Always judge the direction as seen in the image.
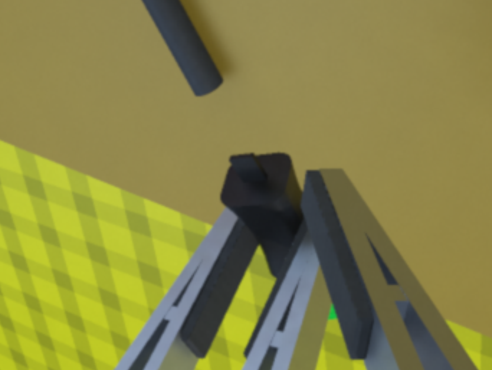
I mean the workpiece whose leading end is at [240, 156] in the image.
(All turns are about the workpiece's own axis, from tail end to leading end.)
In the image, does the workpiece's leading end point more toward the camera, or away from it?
Toward
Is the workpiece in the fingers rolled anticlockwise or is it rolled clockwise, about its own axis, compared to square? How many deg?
13.0° anticlockwise
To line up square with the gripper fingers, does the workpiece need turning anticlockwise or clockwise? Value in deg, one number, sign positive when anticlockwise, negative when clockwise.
-13.0
